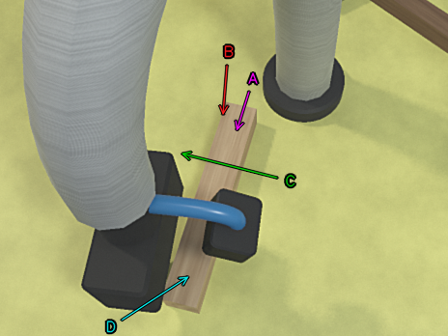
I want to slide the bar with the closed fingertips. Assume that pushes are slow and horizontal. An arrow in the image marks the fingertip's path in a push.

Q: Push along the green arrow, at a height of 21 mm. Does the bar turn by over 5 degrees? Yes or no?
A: Yes
